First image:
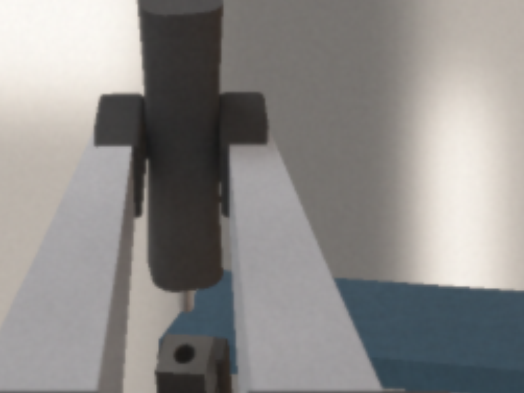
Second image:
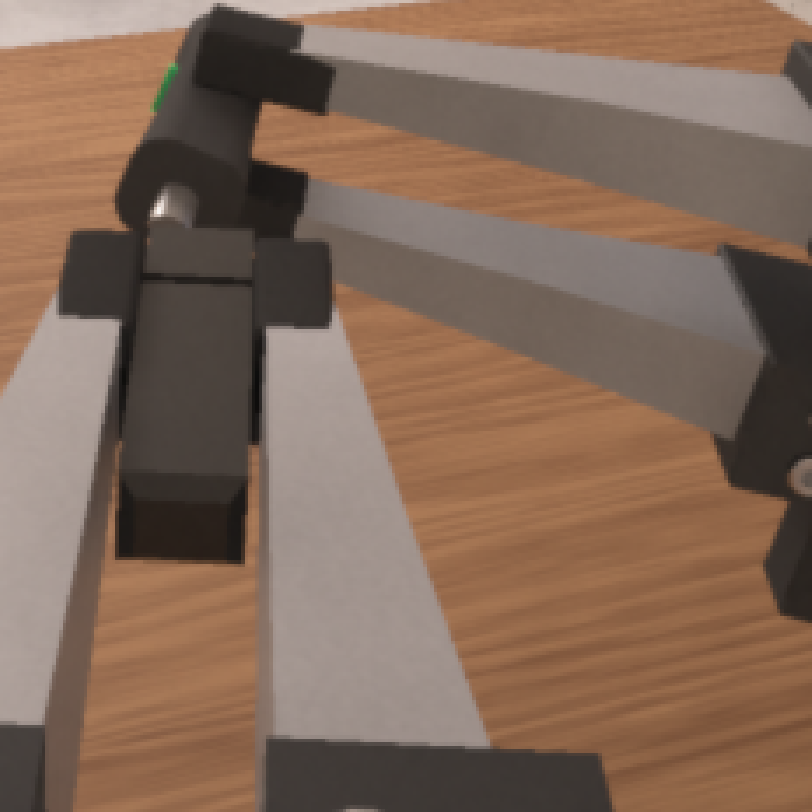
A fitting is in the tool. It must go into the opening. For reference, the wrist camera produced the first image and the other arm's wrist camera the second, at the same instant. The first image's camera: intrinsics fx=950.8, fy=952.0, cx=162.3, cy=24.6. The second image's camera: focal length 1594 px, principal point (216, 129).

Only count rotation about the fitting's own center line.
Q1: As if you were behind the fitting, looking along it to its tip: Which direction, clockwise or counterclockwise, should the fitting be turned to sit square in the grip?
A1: clockwise
